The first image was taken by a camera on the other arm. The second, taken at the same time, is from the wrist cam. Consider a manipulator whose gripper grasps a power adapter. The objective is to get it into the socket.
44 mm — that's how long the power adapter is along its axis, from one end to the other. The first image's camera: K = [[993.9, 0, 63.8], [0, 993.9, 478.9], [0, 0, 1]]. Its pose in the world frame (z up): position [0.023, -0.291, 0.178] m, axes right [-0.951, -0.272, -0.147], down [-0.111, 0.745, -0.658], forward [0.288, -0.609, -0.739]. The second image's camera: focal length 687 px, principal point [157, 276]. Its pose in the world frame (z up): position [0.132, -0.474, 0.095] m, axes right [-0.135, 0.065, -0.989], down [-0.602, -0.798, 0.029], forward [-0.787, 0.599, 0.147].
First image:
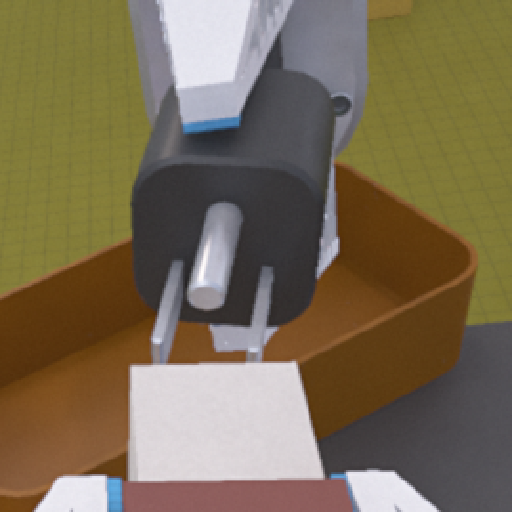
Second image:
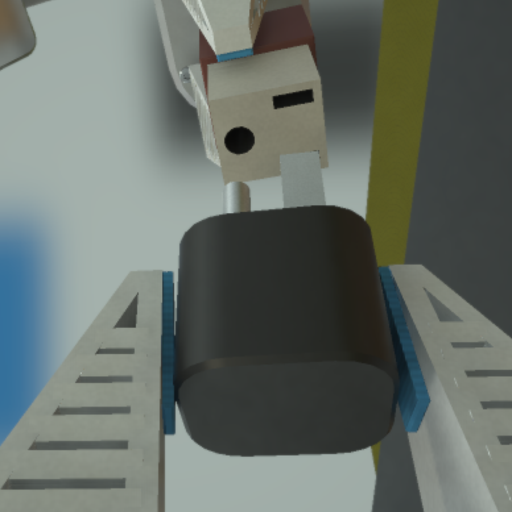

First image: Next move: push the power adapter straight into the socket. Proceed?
No. Tilt the power adapter's rear end 14 deg left, pivoting on its tip. Twist it 3 deg counterclockwise, as seen from its rear end. Move the power adapter 1.5 mm left and 1.2 mm away from the camera. Then guide it straight in.
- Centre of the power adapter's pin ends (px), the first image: [204, 333]
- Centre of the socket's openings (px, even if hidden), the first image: [206, 432]
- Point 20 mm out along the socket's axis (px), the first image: [192, 329]
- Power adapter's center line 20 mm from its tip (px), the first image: [225, 243]
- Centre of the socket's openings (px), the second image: [269, 135]
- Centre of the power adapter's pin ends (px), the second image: [270, 186]
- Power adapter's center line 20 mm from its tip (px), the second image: [276, 274]
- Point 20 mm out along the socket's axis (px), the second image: [279, 186]
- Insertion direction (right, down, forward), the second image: [0.05, -0.60, 0.80]
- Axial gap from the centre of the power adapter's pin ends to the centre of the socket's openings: 17.2 mm
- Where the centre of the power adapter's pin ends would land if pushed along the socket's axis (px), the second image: [263, 142]
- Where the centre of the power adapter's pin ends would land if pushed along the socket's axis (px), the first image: [218, 422]
